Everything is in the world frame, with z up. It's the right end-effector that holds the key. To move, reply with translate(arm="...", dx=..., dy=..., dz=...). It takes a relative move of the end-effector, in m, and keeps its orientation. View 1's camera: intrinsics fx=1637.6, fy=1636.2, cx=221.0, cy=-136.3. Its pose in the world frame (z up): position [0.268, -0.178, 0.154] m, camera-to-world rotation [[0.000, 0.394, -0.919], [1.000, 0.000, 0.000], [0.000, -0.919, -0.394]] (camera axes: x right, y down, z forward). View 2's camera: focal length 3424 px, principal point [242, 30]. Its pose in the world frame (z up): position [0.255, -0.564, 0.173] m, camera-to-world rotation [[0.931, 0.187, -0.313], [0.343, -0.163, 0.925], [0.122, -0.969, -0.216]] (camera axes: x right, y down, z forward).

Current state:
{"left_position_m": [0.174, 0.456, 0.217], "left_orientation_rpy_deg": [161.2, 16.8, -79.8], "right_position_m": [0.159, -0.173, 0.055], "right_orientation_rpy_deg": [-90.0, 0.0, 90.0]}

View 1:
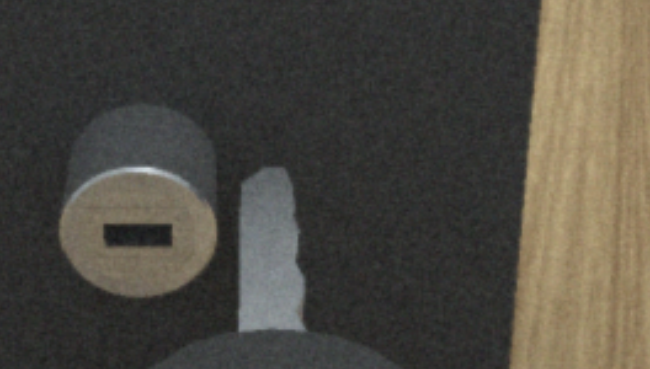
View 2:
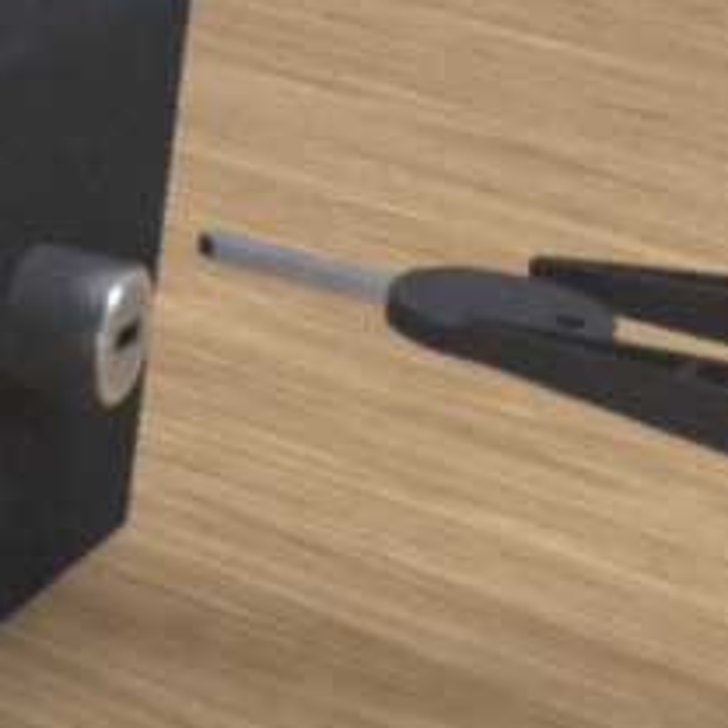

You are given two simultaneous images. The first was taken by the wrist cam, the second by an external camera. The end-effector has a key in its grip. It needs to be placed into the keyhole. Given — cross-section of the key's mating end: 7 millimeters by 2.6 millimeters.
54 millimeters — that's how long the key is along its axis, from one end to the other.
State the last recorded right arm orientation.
[-90.0, 0.0, 90.0]
